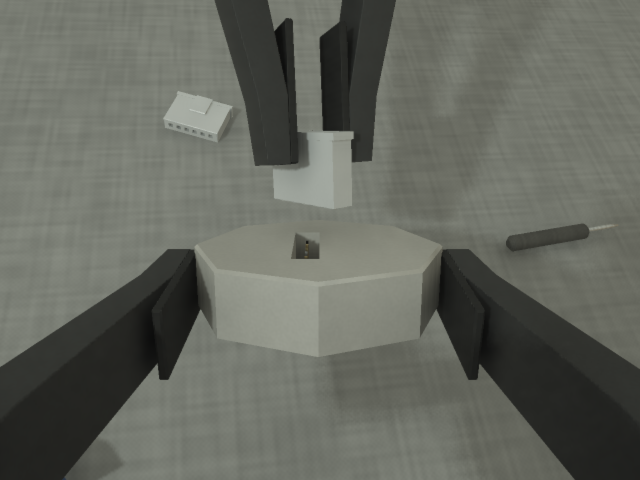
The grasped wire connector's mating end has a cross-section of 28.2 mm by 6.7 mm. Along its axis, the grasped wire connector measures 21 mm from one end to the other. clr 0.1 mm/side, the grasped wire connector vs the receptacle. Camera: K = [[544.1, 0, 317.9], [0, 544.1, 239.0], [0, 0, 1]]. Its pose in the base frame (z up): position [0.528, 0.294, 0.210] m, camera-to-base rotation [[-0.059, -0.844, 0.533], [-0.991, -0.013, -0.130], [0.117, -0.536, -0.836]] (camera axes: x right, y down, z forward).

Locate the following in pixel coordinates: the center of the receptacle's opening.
(306, 244)
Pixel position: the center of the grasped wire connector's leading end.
(311, 202)
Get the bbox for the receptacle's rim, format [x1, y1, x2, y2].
[290, 232, 319, 258]
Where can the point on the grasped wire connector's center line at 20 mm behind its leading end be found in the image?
(308, 133)
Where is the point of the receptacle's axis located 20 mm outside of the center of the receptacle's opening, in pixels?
(306, 169)
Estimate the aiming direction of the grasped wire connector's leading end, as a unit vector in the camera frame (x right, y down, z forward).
[0.03, 0.97, 0.24]
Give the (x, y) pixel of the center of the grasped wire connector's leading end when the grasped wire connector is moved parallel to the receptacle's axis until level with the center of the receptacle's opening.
(311, 231)
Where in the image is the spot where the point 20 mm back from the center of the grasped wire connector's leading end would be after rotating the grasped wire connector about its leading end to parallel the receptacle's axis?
(310, 133)
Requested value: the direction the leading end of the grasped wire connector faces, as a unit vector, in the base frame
[-0.70, -0.07, -0.71]
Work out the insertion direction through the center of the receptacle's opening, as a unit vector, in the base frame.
[-0.69, -0.04, -0.72]
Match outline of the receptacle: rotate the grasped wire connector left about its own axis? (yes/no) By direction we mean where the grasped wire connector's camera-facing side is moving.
yes
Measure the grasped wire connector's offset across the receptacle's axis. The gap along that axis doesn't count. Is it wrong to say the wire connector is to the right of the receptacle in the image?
No
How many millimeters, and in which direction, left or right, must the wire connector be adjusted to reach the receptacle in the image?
1.4 mm, left
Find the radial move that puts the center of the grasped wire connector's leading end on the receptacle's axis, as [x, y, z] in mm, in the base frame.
[-11.6, 3.1, 11.1]
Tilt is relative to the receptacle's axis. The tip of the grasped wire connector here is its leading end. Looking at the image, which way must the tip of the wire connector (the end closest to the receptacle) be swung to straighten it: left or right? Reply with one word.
left
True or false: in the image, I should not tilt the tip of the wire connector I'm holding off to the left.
False
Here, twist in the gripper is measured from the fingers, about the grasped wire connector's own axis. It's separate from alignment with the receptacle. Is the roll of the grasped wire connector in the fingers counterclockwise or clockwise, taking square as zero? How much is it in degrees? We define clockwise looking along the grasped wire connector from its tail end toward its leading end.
counterclockwise, 21 deg
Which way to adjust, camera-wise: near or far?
Near.
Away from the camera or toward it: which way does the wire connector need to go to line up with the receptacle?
toward
